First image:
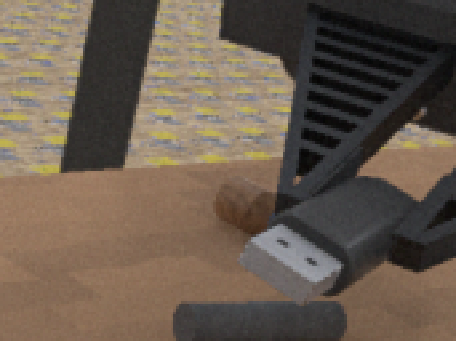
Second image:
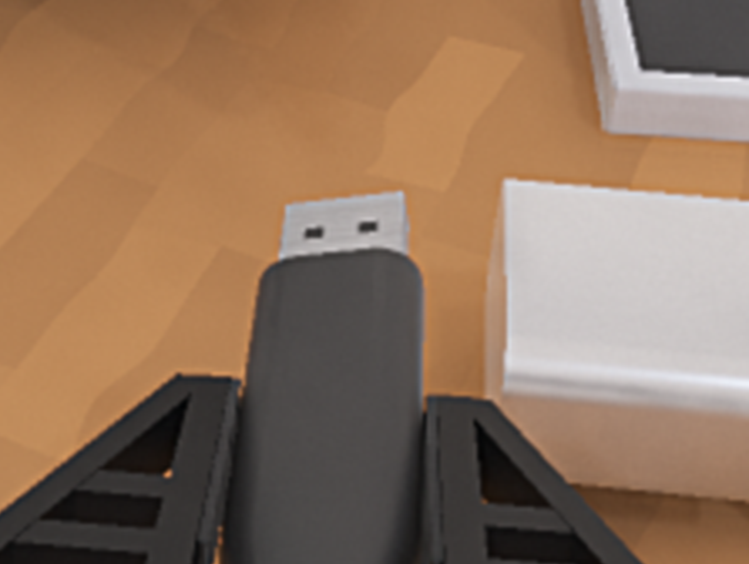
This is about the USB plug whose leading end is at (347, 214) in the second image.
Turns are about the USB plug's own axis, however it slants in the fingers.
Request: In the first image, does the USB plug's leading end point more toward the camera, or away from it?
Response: toward
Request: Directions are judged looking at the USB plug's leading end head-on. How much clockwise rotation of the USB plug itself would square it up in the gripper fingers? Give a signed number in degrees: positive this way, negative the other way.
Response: -13
